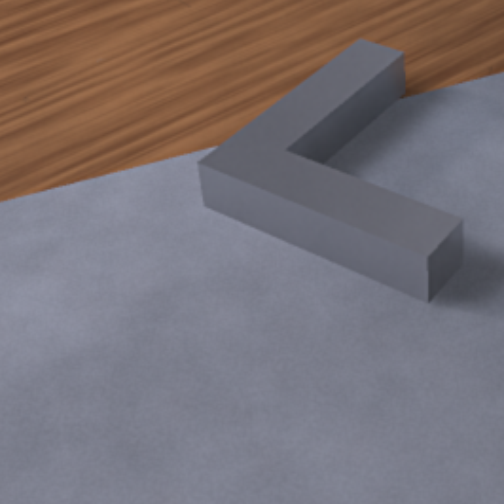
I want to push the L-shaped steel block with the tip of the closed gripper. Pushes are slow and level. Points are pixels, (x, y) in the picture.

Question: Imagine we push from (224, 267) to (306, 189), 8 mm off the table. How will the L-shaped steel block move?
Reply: It slides along with almost no turn.
